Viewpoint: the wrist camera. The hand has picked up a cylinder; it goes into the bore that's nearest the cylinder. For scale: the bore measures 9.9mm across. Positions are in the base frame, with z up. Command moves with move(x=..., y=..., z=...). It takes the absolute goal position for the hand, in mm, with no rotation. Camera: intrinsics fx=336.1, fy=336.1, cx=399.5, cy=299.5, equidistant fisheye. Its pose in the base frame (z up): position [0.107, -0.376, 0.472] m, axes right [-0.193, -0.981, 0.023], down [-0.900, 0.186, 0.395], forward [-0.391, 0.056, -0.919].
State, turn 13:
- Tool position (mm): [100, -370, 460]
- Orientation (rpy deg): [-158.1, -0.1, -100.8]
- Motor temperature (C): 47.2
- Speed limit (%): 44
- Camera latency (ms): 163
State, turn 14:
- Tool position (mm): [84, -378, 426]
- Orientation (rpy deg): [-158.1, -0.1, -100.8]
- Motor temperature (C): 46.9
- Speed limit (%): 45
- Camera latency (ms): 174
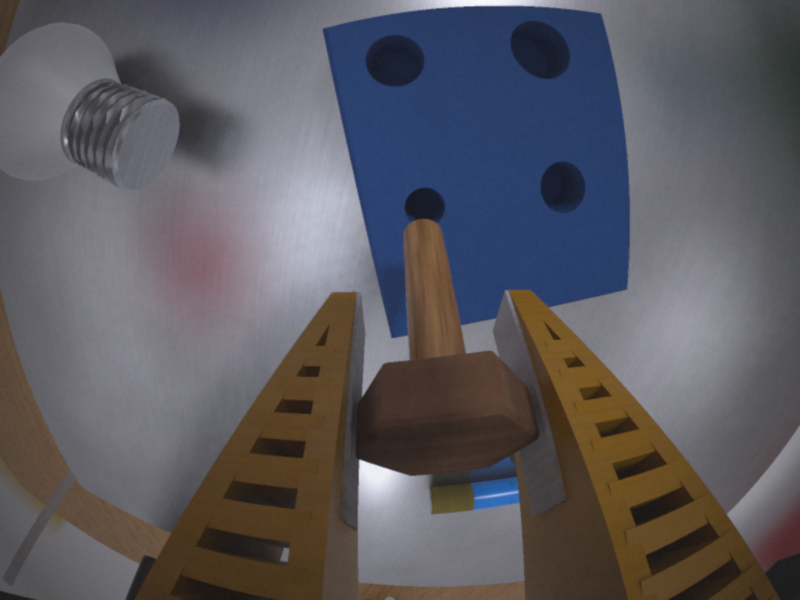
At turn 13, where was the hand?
[100, -370, 460]
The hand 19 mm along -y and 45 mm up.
move(x=84, y=-397, z=471)
